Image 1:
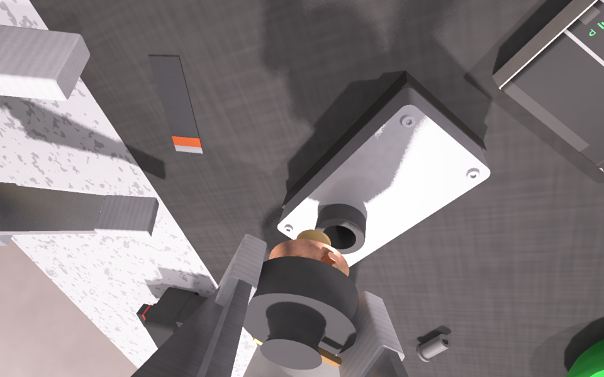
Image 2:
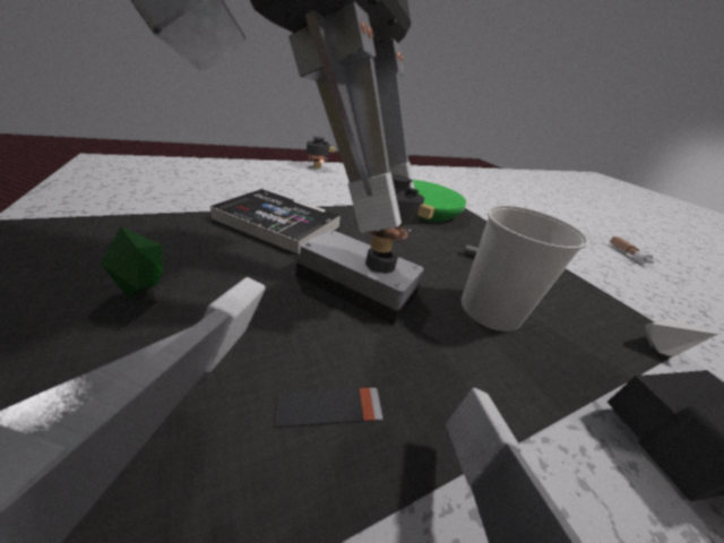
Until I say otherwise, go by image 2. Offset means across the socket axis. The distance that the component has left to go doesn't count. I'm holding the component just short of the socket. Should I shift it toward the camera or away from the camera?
I should shift it away from the camera.
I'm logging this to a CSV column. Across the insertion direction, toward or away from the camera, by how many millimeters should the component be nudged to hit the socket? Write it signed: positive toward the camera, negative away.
-11.5
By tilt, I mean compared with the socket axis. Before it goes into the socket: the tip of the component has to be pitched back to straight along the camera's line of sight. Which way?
Away from the lens
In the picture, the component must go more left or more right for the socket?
More right
